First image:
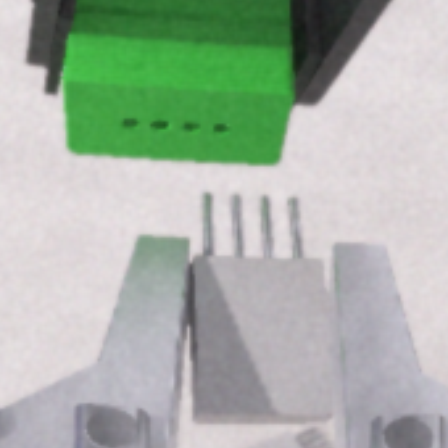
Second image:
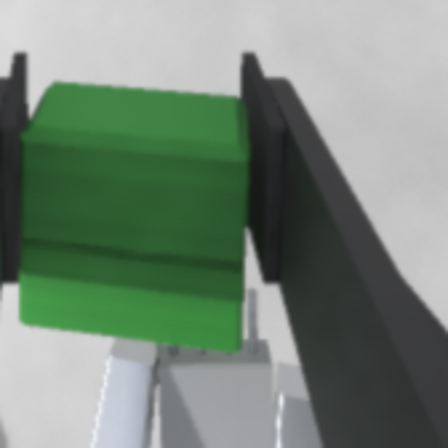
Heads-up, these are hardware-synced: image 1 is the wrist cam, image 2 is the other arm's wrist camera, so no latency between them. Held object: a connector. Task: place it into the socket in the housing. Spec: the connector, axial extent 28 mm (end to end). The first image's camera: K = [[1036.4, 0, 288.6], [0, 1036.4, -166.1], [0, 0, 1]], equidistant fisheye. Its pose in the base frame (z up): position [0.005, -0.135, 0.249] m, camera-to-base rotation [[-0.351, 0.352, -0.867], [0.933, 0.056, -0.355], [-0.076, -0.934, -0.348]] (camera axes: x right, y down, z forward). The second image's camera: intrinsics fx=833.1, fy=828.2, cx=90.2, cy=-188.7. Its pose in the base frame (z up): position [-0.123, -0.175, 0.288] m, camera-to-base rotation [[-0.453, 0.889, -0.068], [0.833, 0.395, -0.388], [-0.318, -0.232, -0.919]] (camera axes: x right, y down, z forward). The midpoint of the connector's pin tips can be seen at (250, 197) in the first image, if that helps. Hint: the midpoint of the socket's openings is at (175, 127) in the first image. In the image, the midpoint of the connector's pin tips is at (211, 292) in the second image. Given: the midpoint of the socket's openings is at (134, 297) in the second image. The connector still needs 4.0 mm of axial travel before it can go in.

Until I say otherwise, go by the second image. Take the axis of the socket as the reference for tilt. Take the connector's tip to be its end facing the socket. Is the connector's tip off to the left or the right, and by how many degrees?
The left, 3.3°
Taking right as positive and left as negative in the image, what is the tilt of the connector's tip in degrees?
-3.3°
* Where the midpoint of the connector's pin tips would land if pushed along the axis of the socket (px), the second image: (212, 264)
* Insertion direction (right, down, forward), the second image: [0.02, -1.00, -0.09]
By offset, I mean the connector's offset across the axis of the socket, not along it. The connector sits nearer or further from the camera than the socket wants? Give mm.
Further, 7.9 mm.
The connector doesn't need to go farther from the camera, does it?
No, it doesn't.
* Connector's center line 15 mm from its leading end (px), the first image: (258, 313)
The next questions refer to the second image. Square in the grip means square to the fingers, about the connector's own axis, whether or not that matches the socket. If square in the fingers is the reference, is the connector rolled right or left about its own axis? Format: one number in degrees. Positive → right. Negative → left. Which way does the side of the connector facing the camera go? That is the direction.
11.0
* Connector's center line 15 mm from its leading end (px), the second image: (214, 392)
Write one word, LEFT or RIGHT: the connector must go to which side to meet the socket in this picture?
LEFT
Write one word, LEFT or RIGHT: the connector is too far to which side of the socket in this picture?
RIGHT
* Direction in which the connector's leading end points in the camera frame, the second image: [-0.05, -0.99, -0.16]
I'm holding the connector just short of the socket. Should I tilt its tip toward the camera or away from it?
Away from the camera.
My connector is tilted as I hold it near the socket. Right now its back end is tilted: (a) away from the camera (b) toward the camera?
a
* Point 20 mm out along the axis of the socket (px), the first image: (169, 280)
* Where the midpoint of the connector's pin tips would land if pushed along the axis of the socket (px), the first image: (249, 169)
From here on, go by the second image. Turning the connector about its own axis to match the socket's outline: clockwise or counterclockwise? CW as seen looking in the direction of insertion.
Counterclockwise
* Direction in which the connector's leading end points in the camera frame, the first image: [-0.08, -0.68, 0.73]
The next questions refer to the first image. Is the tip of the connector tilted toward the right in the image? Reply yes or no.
no
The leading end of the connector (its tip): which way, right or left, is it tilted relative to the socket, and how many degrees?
Left, 2.8°
